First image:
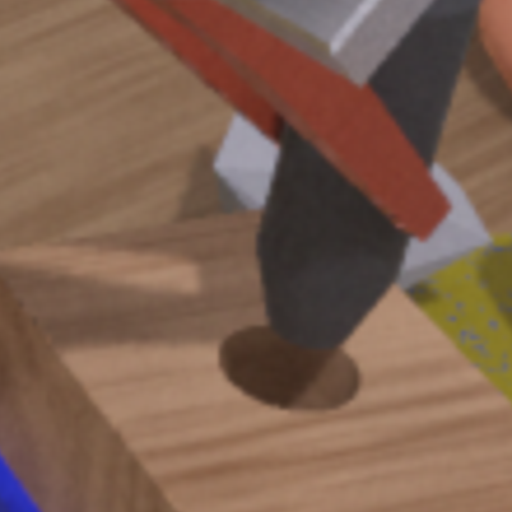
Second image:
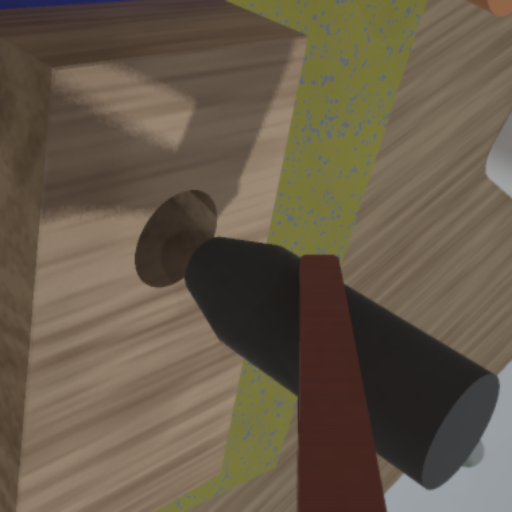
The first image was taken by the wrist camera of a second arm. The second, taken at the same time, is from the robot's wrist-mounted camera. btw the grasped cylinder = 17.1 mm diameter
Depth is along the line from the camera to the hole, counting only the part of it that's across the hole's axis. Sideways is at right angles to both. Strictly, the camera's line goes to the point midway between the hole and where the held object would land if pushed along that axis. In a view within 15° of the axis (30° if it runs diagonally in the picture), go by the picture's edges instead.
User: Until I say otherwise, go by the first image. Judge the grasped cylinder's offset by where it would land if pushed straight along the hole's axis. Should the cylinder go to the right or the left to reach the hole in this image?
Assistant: The left
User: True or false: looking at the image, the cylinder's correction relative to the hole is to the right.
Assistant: False
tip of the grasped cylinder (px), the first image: (308, 324)
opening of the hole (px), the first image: (289, 367)
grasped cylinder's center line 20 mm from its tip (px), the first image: (346, 187)
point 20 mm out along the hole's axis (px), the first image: (325, 235)
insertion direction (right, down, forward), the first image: [-0.05, 0.79, 0.61]
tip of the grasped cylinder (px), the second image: (208, 265)
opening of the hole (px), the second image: (177, 239)
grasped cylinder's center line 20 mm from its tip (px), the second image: (302, 327)
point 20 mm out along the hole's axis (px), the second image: (265, 298)
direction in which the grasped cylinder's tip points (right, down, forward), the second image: [-0.72, -0.40, 0.56]
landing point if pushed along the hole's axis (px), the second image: (177, 244)
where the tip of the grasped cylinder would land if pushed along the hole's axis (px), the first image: (295, 372)
